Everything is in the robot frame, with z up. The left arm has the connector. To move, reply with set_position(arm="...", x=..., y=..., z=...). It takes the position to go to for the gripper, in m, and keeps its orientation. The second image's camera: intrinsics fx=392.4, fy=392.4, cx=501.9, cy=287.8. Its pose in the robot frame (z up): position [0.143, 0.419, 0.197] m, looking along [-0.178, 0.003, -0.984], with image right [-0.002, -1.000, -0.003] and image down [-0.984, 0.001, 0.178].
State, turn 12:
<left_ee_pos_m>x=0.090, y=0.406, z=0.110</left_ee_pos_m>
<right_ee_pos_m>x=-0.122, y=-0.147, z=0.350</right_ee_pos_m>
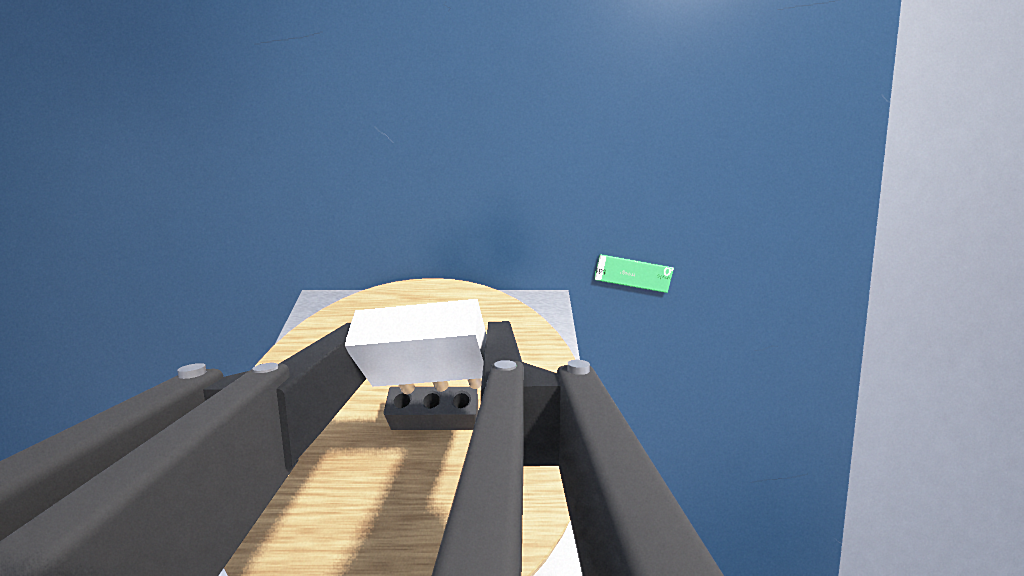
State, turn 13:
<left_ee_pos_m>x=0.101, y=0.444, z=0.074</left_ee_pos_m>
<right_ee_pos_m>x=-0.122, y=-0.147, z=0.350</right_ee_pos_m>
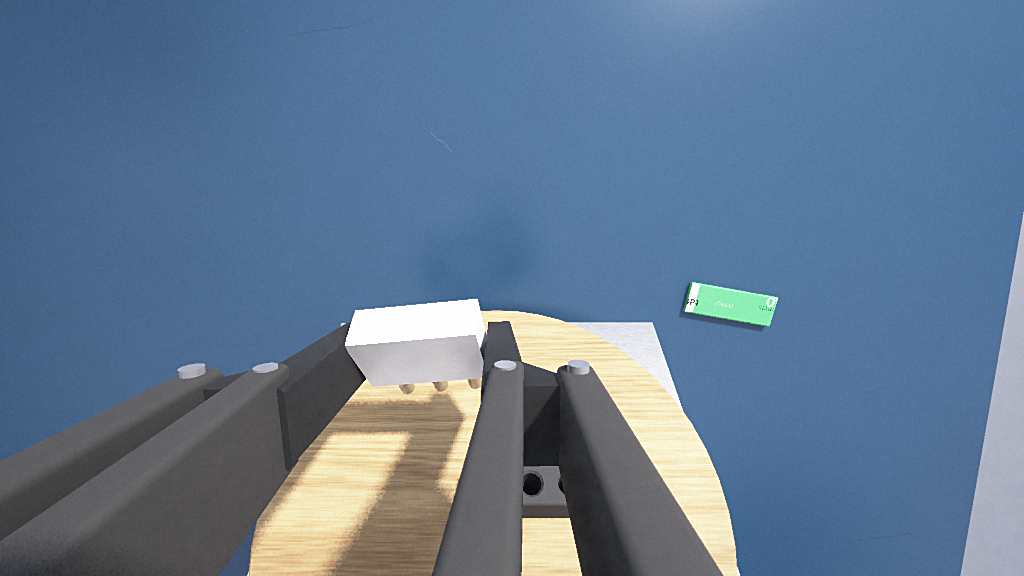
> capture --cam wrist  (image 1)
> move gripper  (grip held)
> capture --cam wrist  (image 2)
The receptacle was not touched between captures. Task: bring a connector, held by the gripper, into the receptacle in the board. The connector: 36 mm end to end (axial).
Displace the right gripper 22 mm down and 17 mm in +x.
set_position(arm="right", x=-0.105, y=-0.147, z=0.328)

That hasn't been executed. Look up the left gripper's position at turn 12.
x=0.090, y=0.406, z=0.110

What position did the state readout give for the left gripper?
x=0.101, y=0.444, z=0.074
